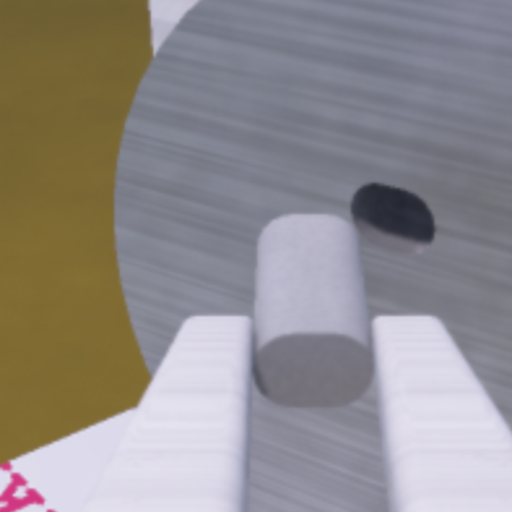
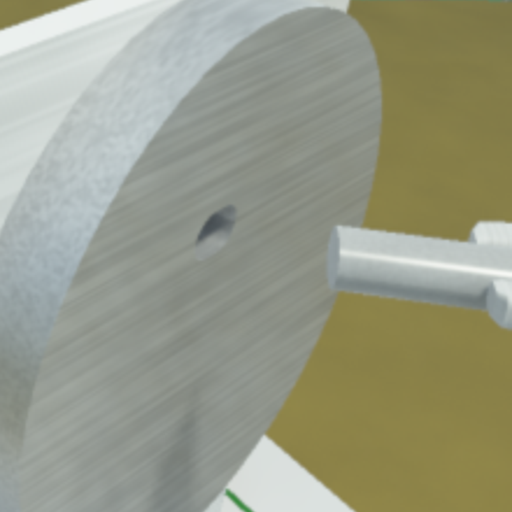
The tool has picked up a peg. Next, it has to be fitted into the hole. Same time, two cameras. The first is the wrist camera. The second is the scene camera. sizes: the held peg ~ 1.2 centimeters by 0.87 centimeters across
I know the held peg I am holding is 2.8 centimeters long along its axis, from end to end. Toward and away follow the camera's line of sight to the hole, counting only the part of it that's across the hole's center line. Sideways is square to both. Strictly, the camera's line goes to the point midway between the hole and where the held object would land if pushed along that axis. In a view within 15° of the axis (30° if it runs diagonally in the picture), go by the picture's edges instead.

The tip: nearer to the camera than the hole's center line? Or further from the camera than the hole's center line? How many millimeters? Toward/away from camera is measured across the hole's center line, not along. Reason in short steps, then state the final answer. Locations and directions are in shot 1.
Shot 1: tip at [308, 248], hole at [392, 218]
Shot 2: tip at [333, 257], hole at [215, 232]
Let g be the gap along the axis, d the offset away from shot 1's camera, and s the offset downward in shot 1
s ≈ -3.6 mm
In shot 1 it looks 9.7 mm out along the axis: 0.61 g + 0.79 d + 0.01 s = 9.7
In shot 2 it looks 17.8 mm out along the axis: 0.92 g - 0.09 d + 0.37 s = 17.8
Solving: g = 20.5 mm, d = -3.5 mm
Answer: nearer, 3.5 mm
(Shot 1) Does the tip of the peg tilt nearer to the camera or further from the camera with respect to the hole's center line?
further
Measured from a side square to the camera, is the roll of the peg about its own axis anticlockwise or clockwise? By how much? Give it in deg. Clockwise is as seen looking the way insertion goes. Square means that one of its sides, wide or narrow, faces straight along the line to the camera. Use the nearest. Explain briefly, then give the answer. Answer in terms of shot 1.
Across its tip, its midline runs from [258, 248] to [358, 248]
Square to the camera, that would run from [258, 250] to [358, 246]
So it's rolled about 3° clockwise
Answer: clockwise, 3°
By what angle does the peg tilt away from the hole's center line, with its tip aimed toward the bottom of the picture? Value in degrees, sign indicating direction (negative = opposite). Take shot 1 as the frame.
-21
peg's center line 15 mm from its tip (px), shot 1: [310, 309]
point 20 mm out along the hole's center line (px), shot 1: [312, 284]
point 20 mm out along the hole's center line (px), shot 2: [324, 282]
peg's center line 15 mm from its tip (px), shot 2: [432, 270]
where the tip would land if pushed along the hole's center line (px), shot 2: [220, 207]
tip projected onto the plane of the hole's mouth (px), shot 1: [391, 183]
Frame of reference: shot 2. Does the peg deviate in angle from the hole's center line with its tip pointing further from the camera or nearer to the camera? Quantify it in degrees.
nearer, 28°
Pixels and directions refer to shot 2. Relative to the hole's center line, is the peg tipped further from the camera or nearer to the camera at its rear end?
further
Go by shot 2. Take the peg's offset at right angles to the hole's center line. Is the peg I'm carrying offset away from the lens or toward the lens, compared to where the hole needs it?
It's offset toward the lens.
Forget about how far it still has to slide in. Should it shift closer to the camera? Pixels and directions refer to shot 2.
No
